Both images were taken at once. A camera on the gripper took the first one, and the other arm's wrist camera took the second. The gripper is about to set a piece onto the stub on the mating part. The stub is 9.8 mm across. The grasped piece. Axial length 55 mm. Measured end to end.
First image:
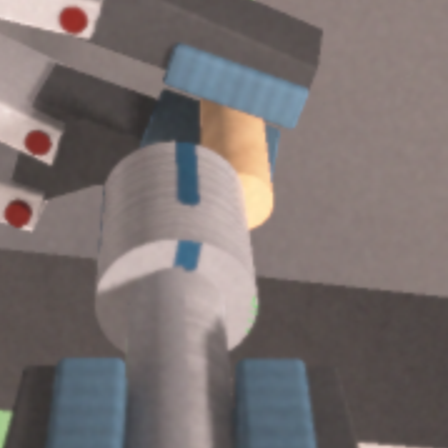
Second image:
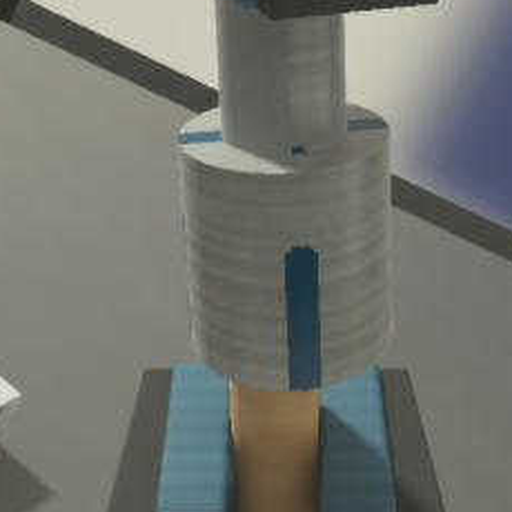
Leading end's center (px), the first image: (173, 200)
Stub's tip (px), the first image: (238, 202)
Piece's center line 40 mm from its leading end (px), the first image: (179, 427)
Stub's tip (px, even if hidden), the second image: (271, 287)
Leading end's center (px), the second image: (291, 331)
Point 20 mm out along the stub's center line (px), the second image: (266, 113)
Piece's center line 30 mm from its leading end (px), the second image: (280, 40)
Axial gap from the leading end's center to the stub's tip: 0.4 mm
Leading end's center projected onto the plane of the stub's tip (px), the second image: (291, 334)
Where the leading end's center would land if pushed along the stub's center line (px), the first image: (173, 199)
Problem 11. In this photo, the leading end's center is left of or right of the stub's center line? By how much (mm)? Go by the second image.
Right, 2.0 mm
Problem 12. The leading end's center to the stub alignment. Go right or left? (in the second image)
Left
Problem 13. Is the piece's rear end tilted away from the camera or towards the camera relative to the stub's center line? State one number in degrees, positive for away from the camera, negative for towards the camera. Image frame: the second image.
1
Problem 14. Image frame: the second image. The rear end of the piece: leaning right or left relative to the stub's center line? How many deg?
Left, 1 degree
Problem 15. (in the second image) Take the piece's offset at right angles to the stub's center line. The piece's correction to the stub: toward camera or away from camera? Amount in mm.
Away from camera, 8.9 mm.
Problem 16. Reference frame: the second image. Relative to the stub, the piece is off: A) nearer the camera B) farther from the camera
A
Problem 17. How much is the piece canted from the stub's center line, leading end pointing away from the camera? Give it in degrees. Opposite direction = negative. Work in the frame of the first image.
0
